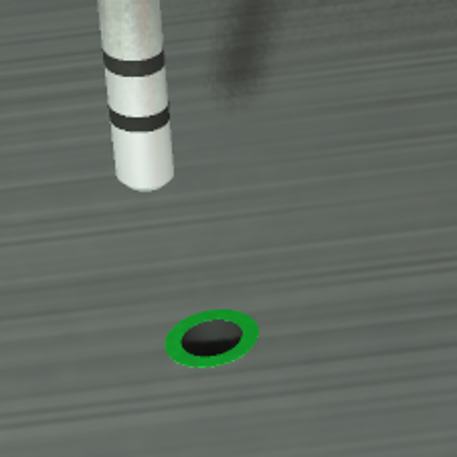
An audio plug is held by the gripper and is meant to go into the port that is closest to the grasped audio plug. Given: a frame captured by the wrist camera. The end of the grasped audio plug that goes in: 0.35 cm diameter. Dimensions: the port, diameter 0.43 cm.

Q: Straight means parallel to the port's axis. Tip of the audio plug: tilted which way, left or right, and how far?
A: 8° to the left
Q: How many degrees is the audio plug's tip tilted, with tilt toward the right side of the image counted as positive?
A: -8°
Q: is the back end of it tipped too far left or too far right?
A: right
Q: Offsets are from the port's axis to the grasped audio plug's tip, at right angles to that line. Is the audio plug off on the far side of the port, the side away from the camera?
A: No
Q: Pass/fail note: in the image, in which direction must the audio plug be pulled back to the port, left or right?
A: Right
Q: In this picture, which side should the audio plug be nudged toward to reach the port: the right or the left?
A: It should be nudged toward the right.
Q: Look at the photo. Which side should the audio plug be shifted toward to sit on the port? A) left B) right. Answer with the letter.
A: B
